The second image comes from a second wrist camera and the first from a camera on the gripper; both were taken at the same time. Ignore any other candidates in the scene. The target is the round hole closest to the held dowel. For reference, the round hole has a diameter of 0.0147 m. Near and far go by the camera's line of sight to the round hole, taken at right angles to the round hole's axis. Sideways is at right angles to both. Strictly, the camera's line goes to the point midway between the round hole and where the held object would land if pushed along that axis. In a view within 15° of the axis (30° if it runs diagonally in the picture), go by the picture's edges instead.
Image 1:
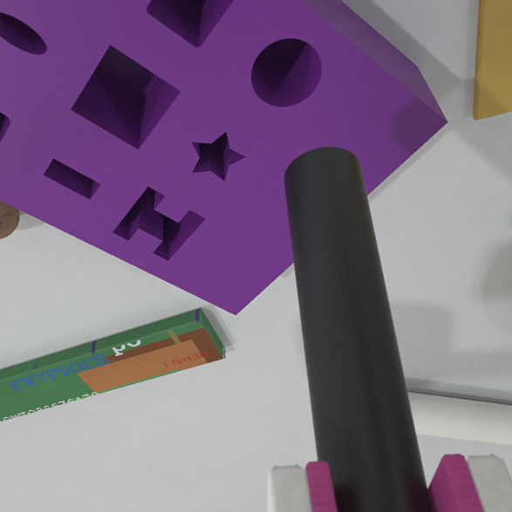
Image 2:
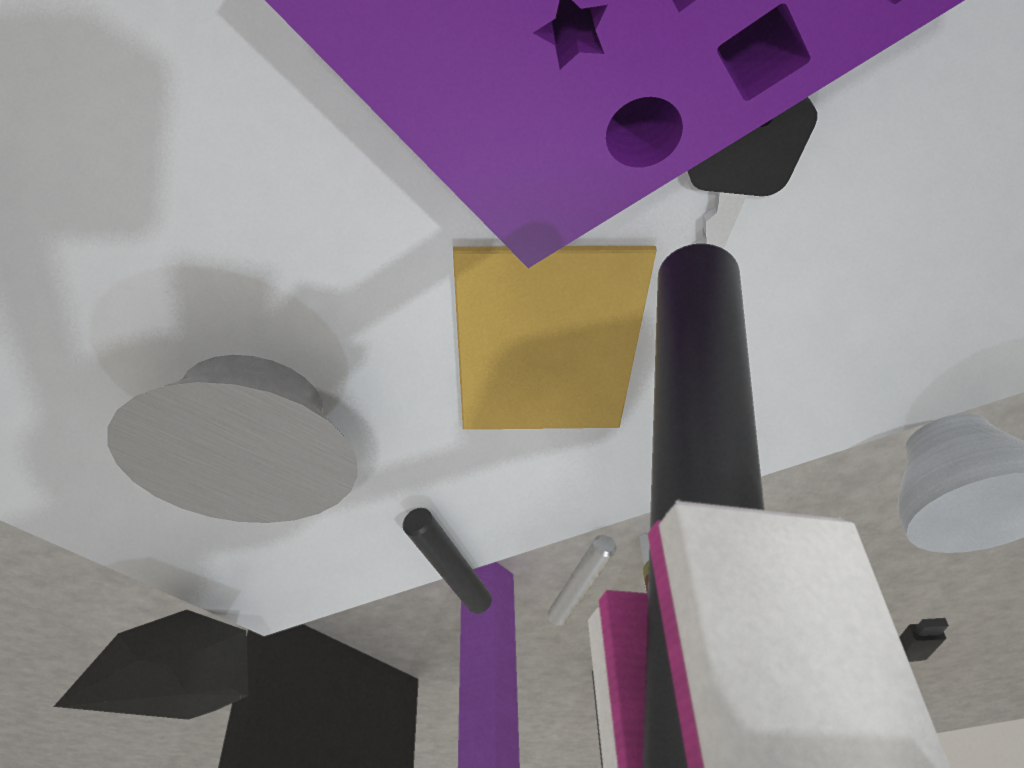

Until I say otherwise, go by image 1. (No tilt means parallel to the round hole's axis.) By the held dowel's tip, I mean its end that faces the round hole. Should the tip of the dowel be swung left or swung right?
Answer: It should be swung left.

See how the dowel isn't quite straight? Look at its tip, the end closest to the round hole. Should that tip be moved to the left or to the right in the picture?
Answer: Left

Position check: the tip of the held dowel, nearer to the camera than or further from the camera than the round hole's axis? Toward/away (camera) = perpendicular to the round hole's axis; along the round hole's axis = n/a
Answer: nearer

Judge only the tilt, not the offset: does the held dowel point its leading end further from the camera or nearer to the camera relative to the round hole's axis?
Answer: nearer

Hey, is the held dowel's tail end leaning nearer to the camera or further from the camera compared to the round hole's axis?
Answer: further

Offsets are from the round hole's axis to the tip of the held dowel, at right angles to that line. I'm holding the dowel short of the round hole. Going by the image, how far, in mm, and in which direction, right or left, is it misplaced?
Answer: 1.8 mm, right

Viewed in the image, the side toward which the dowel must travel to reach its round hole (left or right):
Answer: Left

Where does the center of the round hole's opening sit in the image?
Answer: (286, 74)

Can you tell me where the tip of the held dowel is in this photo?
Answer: (321, 169)

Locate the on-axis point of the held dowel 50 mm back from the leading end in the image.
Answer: (369, 469)

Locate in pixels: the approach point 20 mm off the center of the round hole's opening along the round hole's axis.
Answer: (299, 125)

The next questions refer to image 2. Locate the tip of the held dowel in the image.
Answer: (698, 272)

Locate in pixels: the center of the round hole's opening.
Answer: (644, 133)

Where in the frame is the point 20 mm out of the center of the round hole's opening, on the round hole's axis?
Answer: (661, 193)

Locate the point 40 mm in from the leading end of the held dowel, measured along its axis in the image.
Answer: (705, 472)

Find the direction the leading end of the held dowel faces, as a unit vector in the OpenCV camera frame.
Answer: [0.16, -0.70, 0.70]

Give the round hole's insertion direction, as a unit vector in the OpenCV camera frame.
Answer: [-0.03, -0.75, 0.66]

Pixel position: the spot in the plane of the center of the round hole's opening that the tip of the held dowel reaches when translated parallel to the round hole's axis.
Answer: (657, 140)

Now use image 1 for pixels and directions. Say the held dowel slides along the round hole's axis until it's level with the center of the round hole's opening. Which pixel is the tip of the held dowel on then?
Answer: (291, 58)

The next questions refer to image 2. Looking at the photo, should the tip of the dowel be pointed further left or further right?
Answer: It should be pointed further left.

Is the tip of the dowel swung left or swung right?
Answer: It's swung right.

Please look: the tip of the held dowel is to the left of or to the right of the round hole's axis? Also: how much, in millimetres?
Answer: right, 2.0 mm
